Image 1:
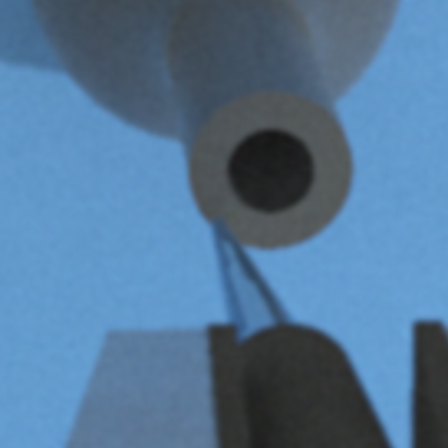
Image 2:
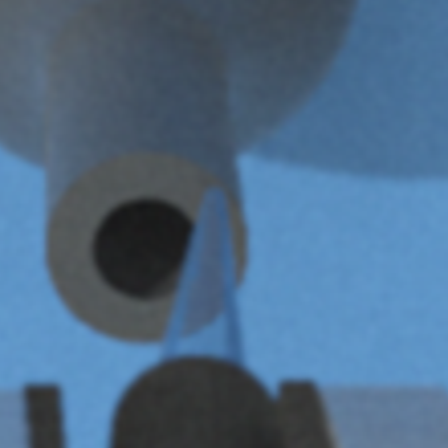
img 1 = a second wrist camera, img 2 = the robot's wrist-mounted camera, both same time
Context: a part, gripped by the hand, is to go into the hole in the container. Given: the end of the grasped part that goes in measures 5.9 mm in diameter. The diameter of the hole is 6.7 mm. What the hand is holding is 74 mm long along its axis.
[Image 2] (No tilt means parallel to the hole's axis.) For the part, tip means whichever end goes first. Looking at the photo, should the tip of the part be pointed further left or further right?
It should be pointed further left.
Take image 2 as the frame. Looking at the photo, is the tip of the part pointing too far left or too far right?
It's pointing too far right.
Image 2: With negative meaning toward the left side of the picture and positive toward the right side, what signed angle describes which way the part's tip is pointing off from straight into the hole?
+3.6°
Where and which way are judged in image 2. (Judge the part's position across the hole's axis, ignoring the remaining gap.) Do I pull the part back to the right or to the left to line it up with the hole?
left
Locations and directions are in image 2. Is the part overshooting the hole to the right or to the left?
right
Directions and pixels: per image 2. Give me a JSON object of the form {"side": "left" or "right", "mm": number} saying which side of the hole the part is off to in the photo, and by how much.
{"side": "right", "mm": 4.4}
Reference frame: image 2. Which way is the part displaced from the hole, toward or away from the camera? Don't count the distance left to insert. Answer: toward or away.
toward
